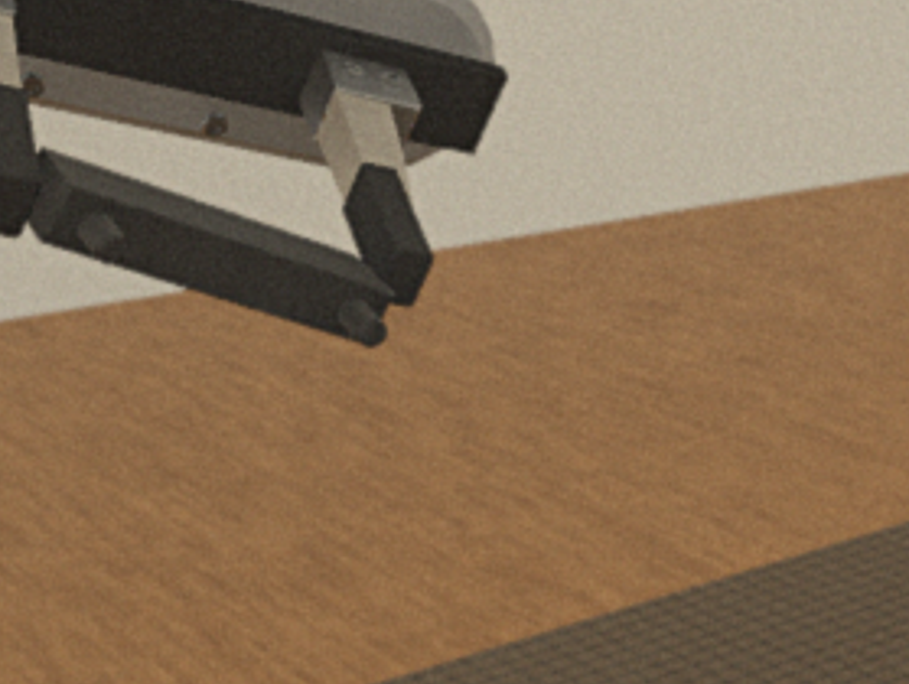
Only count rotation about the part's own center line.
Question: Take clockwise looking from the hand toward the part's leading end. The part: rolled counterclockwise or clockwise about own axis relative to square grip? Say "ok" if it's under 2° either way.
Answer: counterclockwise
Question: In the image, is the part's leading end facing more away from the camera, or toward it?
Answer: toward
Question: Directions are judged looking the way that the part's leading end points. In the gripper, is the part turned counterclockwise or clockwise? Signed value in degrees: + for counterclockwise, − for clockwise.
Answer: 9
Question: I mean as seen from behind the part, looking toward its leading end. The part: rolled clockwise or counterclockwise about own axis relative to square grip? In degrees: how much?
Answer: counterclockwise, 9°
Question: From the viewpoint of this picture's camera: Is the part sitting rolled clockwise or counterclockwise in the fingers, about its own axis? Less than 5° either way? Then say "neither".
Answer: clockwise
